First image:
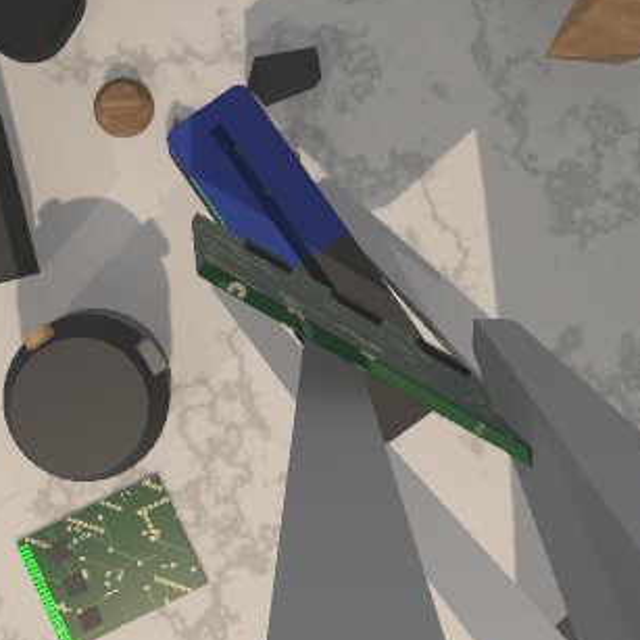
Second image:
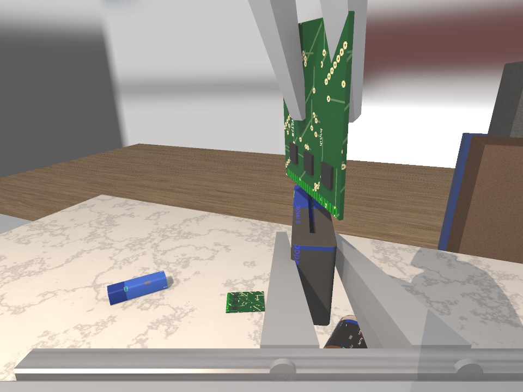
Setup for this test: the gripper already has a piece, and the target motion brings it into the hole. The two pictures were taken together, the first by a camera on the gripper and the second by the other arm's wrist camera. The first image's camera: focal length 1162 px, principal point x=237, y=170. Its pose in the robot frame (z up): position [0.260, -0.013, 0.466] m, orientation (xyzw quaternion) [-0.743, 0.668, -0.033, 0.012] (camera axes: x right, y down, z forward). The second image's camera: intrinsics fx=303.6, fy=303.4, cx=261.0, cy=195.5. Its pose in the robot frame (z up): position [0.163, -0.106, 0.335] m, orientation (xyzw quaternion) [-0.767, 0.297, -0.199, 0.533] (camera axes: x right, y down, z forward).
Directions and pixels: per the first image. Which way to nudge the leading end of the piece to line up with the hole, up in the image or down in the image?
Up

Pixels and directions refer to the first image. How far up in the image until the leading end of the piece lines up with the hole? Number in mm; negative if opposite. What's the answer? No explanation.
+6

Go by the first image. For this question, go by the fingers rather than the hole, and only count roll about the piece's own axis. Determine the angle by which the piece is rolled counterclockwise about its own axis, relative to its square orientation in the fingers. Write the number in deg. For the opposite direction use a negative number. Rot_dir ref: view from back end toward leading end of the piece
-30

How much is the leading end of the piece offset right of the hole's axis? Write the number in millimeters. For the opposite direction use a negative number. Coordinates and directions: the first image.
+3

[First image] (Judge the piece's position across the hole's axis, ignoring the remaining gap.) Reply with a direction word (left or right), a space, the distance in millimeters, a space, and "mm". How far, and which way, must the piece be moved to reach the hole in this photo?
left 3 mm

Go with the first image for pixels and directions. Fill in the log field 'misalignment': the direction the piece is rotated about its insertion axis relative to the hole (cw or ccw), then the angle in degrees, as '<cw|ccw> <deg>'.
ccw 25

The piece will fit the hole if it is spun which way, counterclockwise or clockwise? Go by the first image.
clockwise

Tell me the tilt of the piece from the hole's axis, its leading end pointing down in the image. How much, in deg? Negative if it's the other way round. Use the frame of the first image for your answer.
-5
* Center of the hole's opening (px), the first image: x=301, y=250
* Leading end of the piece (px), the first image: x=329, y=294
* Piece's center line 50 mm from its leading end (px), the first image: x=389, y=364
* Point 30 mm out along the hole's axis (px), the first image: x=325, y=257
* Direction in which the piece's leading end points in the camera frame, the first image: [-0.05, -0.04, 1.00]
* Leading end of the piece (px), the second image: x=310, y=193
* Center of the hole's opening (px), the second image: x=310, y=206
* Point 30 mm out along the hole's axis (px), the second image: x=314, y=137
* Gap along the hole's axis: 9 mm
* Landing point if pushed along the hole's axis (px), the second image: x=309, y=213
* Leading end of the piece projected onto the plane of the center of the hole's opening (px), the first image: x=322, y=291
